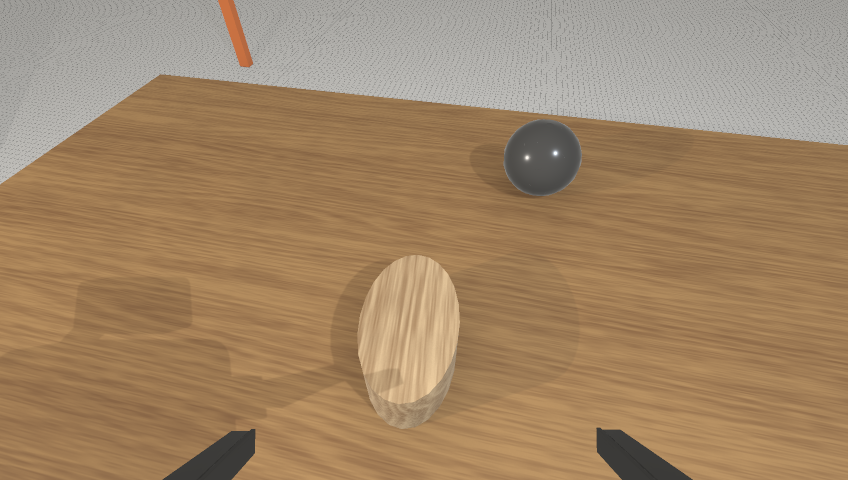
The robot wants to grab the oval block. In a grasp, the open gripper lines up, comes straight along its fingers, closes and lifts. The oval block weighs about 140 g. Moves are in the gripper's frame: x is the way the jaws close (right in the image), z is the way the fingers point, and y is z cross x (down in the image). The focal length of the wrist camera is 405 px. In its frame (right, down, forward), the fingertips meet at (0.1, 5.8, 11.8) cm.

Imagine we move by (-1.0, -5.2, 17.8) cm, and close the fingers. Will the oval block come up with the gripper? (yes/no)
no

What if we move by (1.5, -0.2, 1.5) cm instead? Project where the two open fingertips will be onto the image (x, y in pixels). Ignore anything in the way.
(320, 412) and (621, 411)

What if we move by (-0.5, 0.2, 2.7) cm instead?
(274, 413) and (551, 412)
